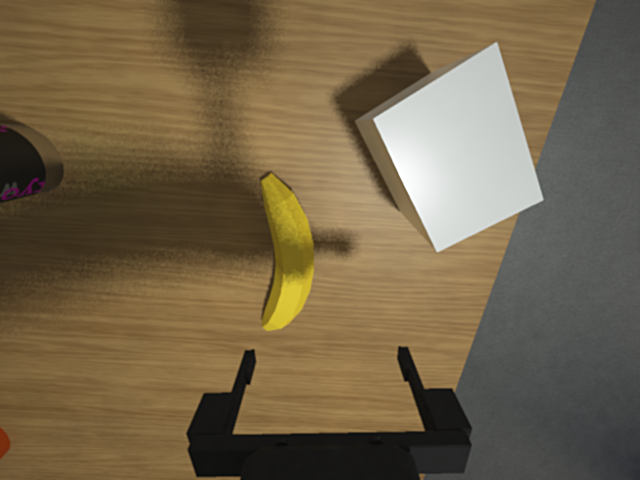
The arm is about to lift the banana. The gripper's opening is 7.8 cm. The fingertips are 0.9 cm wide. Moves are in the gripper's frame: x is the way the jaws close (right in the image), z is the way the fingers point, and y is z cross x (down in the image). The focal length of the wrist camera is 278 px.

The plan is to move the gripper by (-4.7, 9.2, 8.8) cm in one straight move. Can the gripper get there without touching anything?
Yes.

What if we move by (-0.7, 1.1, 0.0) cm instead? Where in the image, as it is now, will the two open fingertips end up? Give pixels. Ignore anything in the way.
(245, 370) and (382, 367)

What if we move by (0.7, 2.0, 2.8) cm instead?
(278, 346) and (394, 343)
